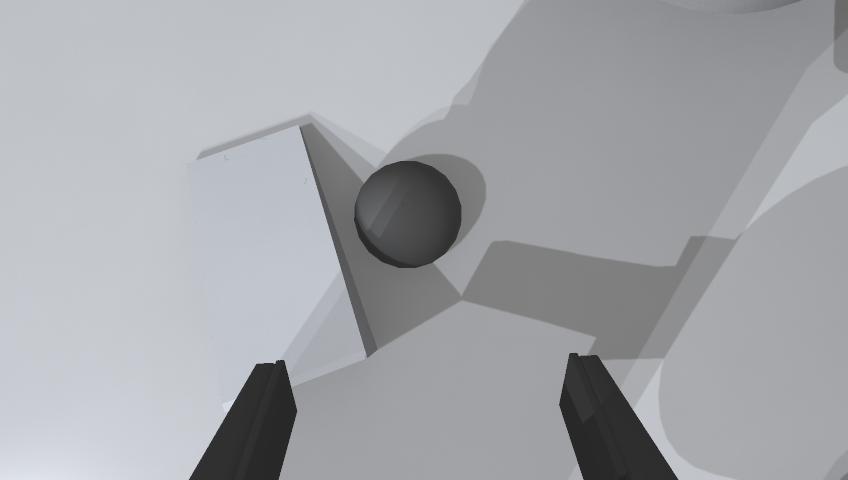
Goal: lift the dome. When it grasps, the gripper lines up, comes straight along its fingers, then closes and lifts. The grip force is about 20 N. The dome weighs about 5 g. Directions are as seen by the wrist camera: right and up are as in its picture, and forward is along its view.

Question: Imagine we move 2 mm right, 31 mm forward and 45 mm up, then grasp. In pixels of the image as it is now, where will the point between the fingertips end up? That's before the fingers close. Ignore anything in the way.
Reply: [434, 170]

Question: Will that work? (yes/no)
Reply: no
